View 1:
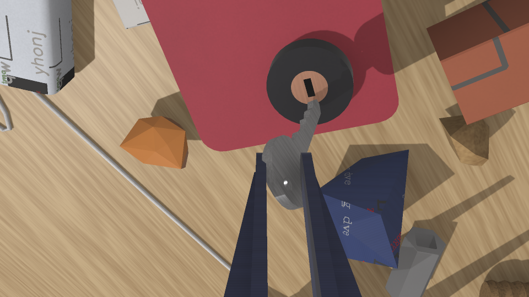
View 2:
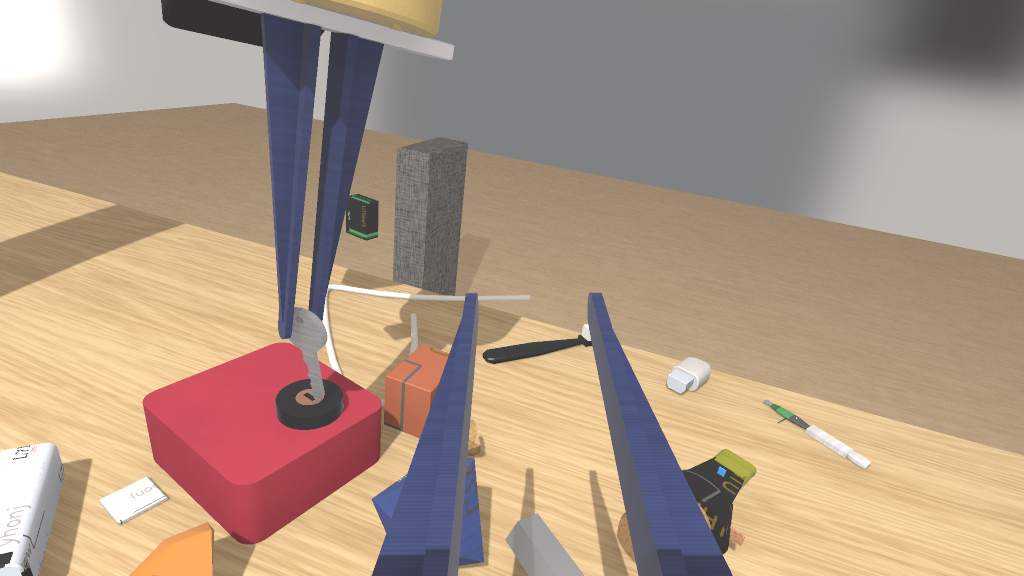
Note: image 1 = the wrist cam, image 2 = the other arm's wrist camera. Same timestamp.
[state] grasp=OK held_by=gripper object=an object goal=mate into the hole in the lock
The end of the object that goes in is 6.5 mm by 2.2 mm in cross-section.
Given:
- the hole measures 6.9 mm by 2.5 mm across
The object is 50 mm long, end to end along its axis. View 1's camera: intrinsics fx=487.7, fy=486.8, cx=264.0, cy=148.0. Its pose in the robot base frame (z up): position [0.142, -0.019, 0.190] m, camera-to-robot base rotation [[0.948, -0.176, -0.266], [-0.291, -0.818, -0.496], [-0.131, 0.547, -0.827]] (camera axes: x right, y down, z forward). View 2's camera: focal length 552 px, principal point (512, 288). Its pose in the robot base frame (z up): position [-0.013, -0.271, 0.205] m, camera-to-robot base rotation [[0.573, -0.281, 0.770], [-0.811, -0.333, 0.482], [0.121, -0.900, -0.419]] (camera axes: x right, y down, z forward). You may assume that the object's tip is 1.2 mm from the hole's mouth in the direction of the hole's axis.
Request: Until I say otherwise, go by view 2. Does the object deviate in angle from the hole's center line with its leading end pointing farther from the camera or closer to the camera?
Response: farther
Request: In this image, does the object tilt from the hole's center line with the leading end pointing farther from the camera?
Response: yes
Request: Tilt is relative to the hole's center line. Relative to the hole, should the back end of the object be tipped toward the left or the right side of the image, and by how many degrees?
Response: Toward the right side, 7 degrees
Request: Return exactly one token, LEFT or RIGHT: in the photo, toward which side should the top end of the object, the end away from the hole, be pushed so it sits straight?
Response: RIGHT
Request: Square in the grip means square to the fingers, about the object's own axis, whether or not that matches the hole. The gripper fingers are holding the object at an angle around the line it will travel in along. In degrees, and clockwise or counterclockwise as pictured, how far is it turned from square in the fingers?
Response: 33 degrees, counterclockwise
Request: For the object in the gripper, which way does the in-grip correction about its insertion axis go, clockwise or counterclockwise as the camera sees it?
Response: clockwise
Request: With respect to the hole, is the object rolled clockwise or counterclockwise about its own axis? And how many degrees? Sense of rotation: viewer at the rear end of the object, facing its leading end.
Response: counterclockwise, 15°
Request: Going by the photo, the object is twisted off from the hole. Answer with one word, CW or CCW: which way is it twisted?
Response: CCW
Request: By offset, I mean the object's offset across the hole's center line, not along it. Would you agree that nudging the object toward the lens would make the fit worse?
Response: Yes
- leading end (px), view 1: (315, 102)
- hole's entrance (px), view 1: (309, 87)
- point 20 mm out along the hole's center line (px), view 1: (305, 116)
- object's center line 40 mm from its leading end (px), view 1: (287, 173)
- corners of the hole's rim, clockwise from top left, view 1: (303, 79), (310, 77), (315, 95), (308, 97)
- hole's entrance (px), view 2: (309, 396)
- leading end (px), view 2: (318, 399)
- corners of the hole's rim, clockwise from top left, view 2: (302, 394), (307, 392), (317, 398), (312, 401)
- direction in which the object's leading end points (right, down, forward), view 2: [-0.03, 0.85, 0.53]
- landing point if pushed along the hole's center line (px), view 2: (318, 401)
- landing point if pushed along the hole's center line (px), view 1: (315, 100)
